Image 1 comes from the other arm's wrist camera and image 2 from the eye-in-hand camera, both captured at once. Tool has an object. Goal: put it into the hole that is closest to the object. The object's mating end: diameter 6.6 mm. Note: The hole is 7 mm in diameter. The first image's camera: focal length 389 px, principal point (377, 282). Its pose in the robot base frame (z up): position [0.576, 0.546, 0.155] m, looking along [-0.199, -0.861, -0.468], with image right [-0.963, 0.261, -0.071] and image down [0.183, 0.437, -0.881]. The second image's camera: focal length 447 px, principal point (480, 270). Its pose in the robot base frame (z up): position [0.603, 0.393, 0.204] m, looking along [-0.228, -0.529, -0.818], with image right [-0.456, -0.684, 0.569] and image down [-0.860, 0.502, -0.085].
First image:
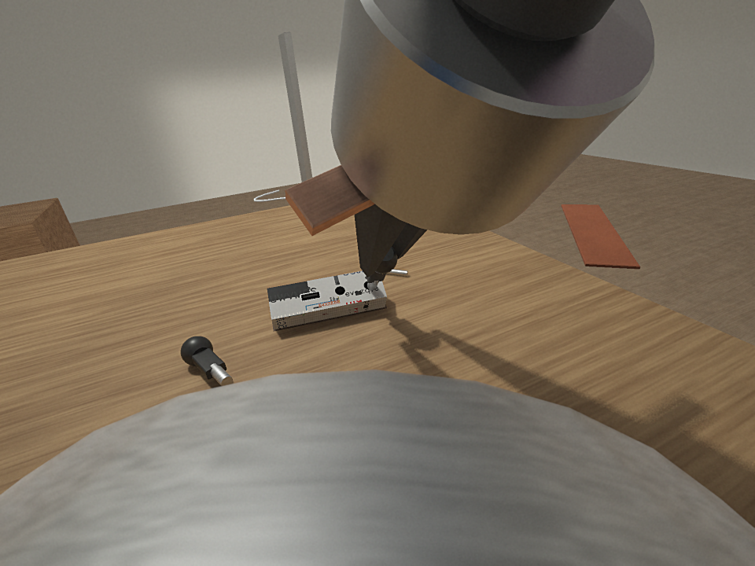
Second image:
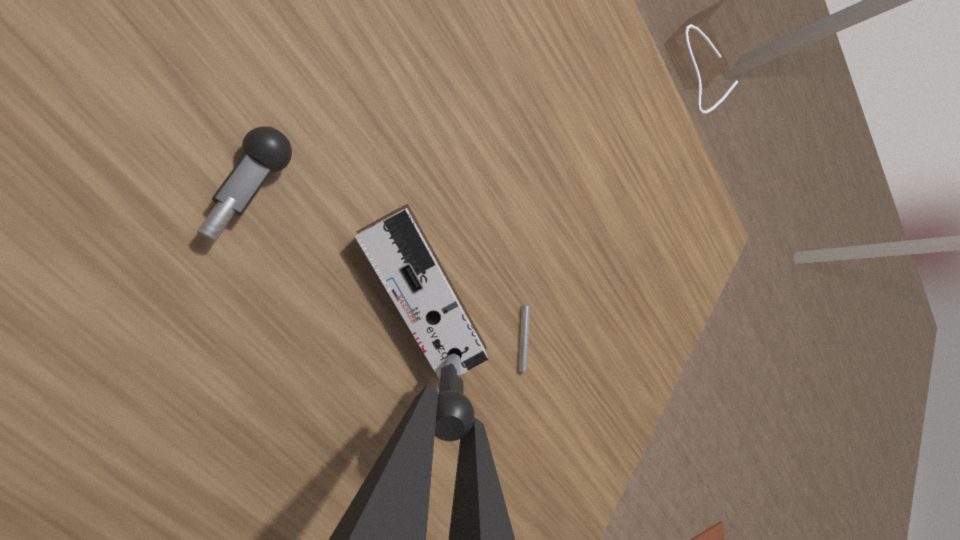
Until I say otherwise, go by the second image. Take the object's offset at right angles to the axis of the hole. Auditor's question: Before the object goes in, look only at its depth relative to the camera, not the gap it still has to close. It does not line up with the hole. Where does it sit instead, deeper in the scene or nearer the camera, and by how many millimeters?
Deeper in the scene, 2 mm
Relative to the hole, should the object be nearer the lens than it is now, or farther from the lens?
Nearer
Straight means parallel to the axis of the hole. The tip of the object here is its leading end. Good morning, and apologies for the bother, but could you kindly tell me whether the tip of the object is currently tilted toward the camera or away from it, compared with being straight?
Toward
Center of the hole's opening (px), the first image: (368, 285)
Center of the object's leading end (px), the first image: (371, 286)
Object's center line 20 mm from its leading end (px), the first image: (376, 273)
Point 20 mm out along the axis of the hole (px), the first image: (370, 269)
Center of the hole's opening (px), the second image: (454, 354)
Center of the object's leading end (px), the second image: (453, 360)
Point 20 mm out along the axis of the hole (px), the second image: (458, 372)
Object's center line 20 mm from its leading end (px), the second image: (452, 384)
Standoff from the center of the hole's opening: 1 mm
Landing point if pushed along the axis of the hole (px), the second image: (453, 359)
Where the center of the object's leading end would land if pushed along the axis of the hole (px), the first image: (371, 286)
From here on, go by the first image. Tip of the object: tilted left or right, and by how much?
Left by 6°
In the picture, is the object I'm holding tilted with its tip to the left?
Yes
